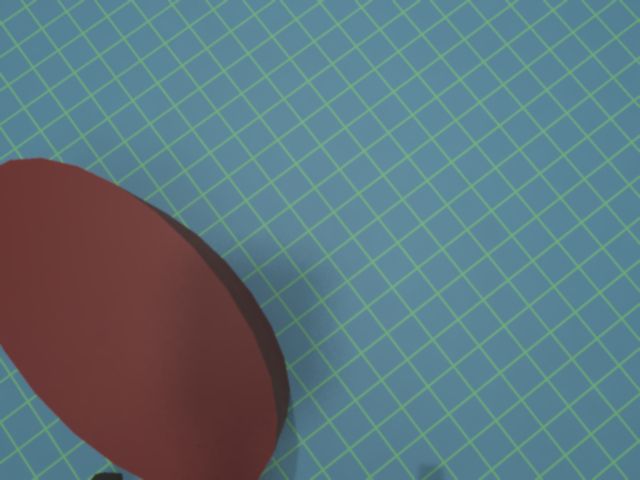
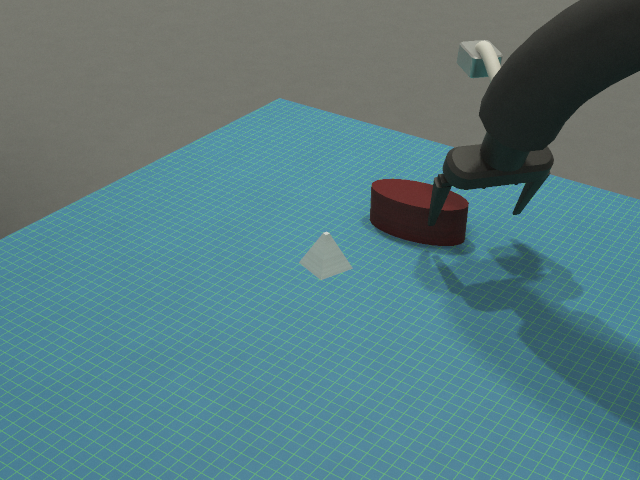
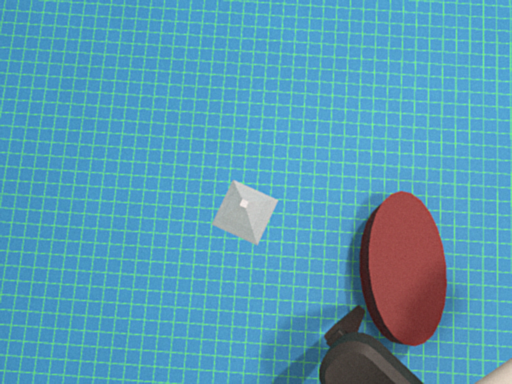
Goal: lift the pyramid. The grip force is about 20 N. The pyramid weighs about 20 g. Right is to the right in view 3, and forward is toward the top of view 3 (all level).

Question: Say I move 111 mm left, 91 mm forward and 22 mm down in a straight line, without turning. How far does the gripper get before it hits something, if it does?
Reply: About 96 mm
